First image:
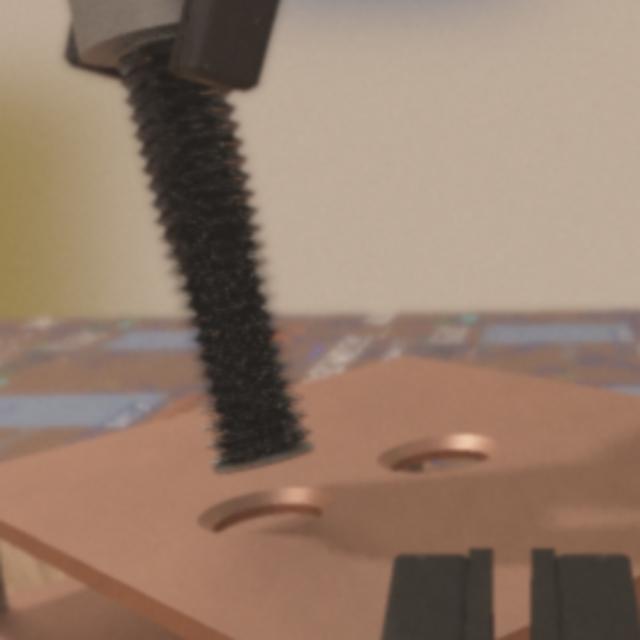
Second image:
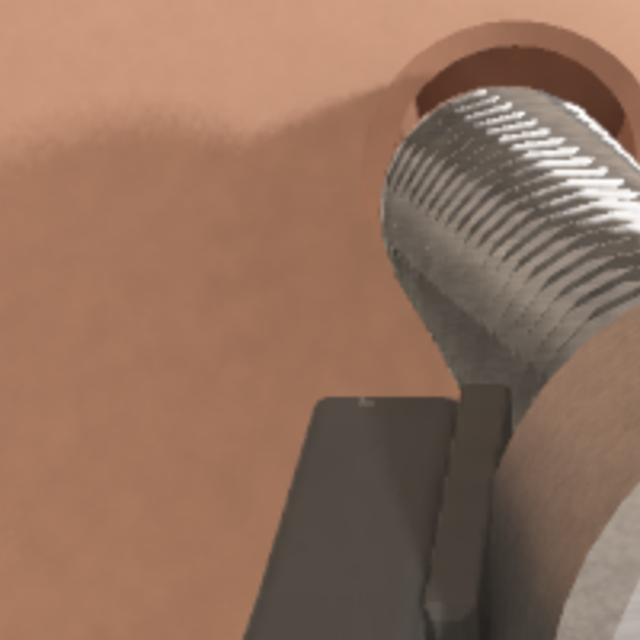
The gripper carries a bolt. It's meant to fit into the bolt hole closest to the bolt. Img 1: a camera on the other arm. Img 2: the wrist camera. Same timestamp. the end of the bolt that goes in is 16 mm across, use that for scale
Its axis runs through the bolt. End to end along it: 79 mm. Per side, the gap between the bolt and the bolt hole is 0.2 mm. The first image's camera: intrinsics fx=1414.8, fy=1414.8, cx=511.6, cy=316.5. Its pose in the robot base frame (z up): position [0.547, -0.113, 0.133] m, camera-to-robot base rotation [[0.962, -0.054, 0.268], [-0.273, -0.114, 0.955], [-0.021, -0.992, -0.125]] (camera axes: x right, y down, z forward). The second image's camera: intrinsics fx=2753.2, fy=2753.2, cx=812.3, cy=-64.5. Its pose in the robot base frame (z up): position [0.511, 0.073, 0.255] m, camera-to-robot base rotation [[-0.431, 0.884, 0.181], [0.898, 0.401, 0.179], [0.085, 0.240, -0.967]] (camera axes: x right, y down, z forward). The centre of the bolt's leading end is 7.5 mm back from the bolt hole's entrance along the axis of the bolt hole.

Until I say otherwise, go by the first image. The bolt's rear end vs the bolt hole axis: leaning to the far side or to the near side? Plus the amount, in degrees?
11° to the far side
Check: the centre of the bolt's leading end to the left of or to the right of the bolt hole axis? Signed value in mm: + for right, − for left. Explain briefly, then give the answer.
Tip at (265, 462), bolt hole at (266, 510)
Gap along the axis ≈ 7.5 mm
Pushed straight in, it lands at (272, 510)
Its miss has a component of 5.2 px right
Scale that way ≈ 6.88 px/mm
Offset = 5.2 / 6.88 = 0.8 mm
Final answer: 0.8
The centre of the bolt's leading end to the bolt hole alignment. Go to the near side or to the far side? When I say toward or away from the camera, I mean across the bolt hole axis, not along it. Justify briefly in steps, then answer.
The first image: tip at (265, 462), bolt hole at (266, 510)
The second image: tip at (498, 202), bolt hole at (515, 170)
Let g be the gap along the axis, d the offset away from the first image's camera, and s the offset to the right in the first image
s ≈ 0.8 mm
In the first image it looks 7.0 mm out along the axis: 0.95 g + 0.3 d = 7.0
In the second image it looks -0.9 mm across the axis (right is positive): 0.92 d - 0.4 s = -0.9
Solving: g = 7.6 mm, d = -0.6 mm
Final answer: far side
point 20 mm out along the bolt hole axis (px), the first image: (248, 379)
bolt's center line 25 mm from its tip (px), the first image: (226, 296)
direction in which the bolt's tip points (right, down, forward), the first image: [0.22, 0.97, 0.03]
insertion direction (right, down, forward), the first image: [0.10, 0.98, 0.19]
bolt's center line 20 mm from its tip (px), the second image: (562, 283)
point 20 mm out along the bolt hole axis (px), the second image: (508, 244)
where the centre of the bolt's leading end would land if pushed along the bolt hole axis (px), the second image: (501, 175)
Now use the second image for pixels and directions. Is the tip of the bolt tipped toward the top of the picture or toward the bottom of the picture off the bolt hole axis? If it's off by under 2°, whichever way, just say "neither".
neither
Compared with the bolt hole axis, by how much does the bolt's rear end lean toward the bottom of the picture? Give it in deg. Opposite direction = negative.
1
